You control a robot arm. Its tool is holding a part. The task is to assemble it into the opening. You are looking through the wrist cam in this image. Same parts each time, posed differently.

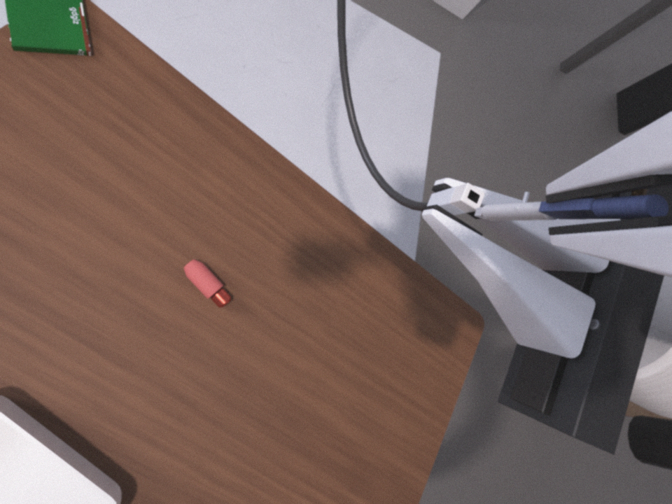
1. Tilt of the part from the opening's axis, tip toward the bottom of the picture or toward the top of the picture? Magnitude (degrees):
Up, 5 degrees

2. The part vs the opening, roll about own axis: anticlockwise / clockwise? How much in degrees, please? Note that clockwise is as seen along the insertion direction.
Anticlockwise, 11 degrees

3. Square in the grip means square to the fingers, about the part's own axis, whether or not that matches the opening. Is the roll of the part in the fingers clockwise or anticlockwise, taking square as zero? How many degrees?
Clockwise, 20 degrees
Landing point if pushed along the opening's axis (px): [474, 214]
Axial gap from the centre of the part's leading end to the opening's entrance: 3.0 mm

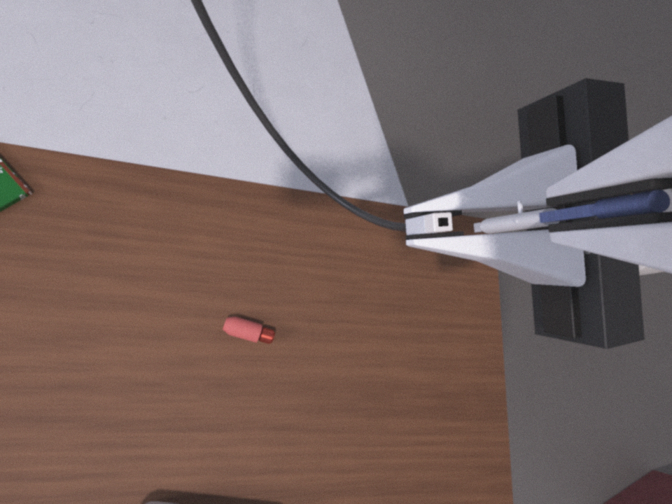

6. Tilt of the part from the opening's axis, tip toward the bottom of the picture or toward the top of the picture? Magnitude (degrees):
Down, 1 degree

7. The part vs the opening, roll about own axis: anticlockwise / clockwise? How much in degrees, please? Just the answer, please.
Anticlockwise, 1 degree

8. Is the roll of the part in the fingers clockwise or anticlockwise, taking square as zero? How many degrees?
Anticlockwise, 1 degree
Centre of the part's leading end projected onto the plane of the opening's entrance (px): [449, 231]
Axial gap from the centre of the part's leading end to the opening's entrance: 18.5 mm

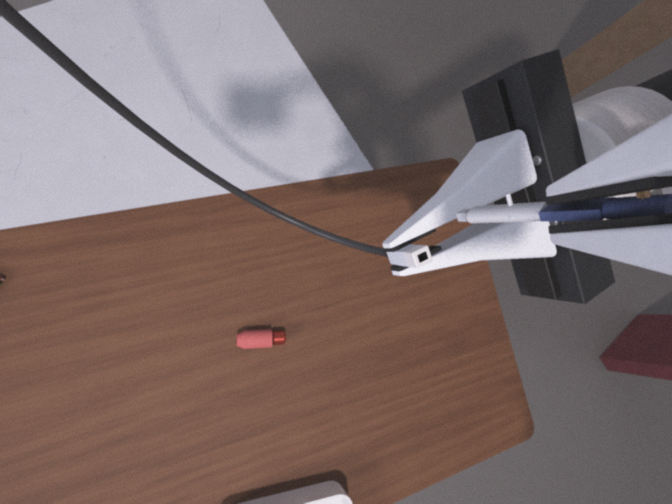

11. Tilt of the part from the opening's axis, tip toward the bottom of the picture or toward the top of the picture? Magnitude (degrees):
0 degrees
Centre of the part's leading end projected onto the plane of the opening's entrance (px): [414, 218]
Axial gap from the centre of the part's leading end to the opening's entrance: 30.3 mm

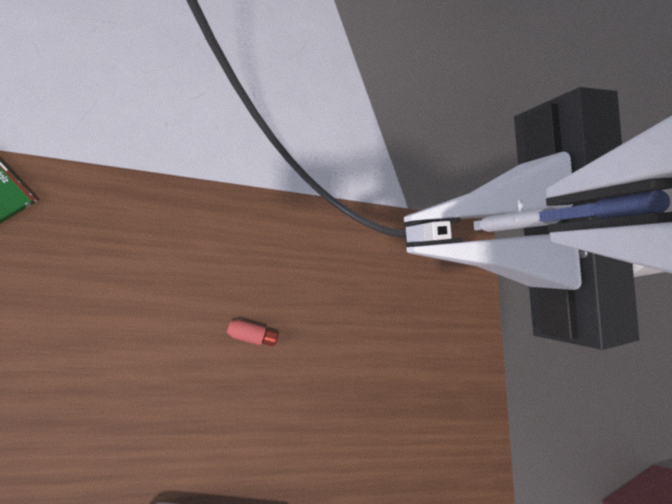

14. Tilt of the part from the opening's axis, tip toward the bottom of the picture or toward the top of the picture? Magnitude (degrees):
0 degrees

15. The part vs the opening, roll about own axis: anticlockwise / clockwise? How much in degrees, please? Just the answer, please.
0 degrees

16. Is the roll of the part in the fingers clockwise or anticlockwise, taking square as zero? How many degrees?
0 degrees
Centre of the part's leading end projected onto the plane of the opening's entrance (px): [442, 230]
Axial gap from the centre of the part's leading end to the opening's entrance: 23.4 mm

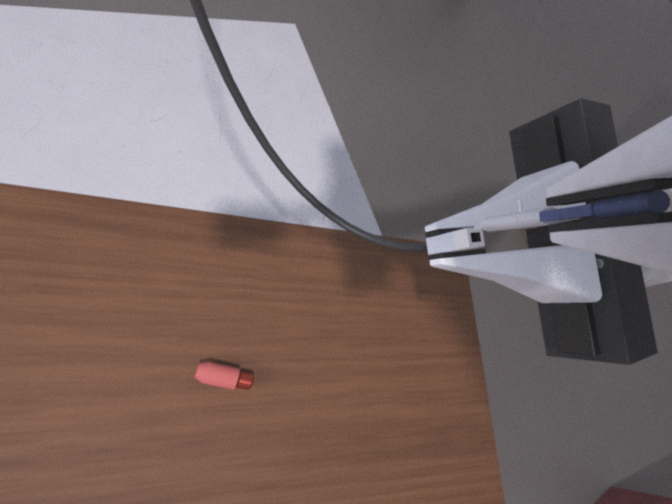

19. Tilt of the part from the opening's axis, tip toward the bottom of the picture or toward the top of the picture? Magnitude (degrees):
Up, 4 degrees
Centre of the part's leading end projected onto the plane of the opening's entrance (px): [467, 228]
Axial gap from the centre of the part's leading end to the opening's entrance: 5.6 mm

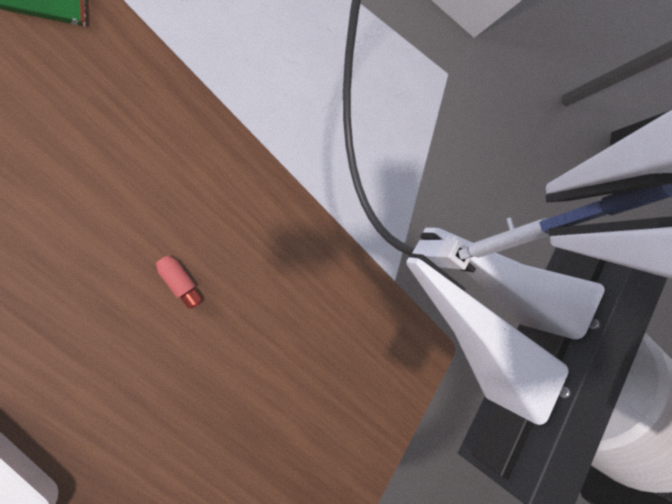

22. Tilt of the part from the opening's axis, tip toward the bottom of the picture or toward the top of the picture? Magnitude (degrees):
Down, 17 degrees

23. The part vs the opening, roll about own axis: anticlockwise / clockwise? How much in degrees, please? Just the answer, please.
Anticlockwise, 37 degrees

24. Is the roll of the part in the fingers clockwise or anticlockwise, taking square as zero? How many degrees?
Clockwise, 1 degree
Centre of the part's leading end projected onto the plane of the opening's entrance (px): [461, 254]
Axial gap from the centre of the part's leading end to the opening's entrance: 0.9 mm
